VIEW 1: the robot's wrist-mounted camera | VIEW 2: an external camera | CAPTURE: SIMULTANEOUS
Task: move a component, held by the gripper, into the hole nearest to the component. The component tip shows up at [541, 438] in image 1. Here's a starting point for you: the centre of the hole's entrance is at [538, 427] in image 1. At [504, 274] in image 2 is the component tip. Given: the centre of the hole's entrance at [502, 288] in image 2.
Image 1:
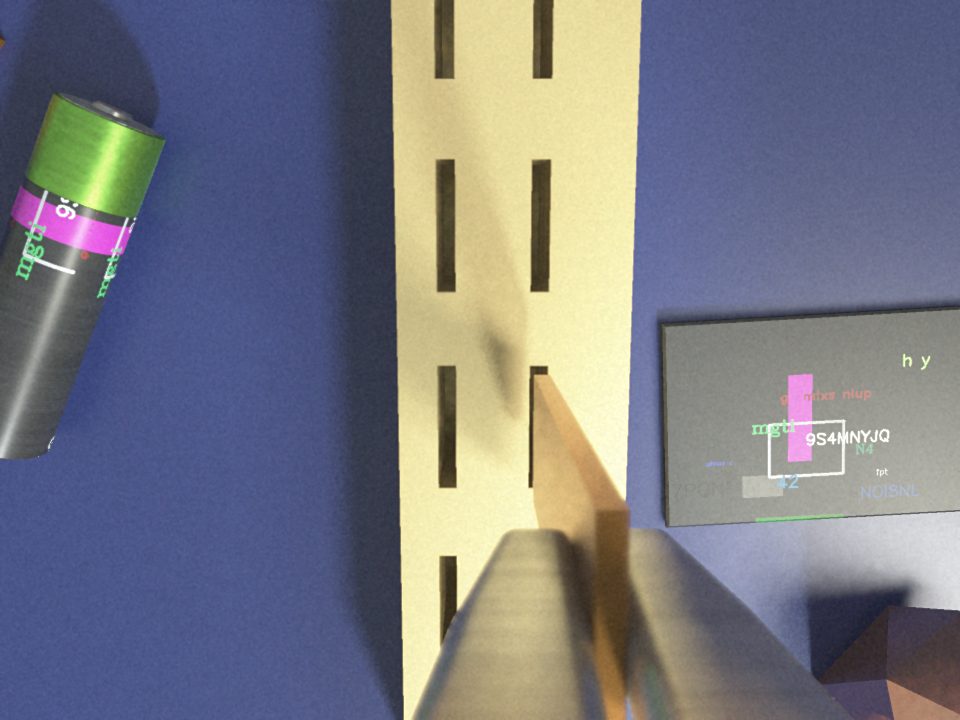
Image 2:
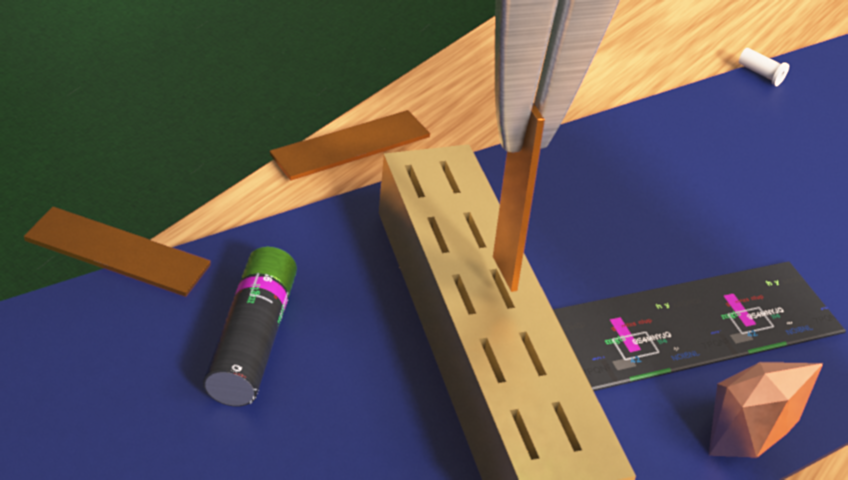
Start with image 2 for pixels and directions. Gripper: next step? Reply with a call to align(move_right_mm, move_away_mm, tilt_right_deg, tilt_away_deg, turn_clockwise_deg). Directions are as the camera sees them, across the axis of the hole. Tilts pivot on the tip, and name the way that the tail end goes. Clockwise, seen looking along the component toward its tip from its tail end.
align(0.0, -0.2, 2, -4, 0)
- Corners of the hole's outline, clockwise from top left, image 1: [529, 365], [548, 365], [546, 488], [528, 488]
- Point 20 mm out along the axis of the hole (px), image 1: [546, 461]
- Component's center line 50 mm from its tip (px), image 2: [520, 170]
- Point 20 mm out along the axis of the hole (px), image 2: [509, 251]
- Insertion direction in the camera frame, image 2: [-0.09, 0.74, 0.67]
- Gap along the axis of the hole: 8 mm
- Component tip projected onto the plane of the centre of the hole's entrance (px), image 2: [502, 288]
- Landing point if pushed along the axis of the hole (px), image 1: [538, 426]
